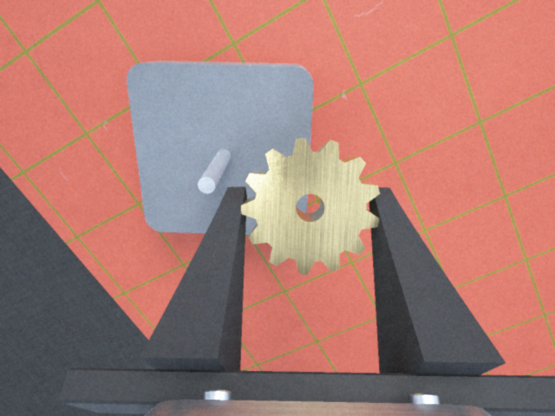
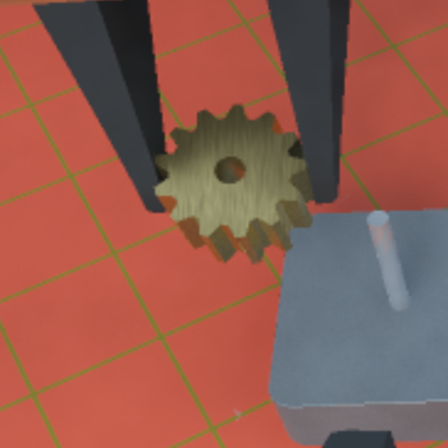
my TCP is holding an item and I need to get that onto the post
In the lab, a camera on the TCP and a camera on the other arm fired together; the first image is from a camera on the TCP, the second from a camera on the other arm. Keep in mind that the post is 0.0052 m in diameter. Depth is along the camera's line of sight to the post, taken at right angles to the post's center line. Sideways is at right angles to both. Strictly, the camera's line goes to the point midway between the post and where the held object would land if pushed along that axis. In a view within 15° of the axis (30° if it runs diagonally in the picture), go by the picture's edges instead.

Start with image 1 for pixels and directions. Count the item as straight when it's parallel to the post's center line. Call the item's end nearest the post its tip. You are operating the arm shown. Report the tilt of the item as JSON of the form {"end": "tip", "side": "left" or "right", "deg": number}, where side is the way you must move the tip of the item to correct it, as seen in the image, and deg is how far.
{"end": "tip", "side": "left", "deg": 4}
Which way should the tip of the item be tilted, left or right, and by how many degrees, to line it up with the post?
Left, 4 degrees
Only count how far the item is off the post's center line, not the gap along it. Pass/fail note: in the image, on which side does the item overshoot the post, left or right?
Right
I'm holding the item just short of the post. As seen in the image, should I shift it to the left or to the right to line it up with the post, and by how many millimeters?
To the left, 29.9 mm
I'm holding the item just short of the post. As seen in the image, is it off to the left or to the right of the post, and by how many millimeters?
To the right, 29.9 mm
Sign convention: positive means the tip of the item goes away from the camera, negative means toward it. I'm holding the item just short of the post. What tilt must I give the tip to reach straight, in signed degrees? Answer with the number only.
-14
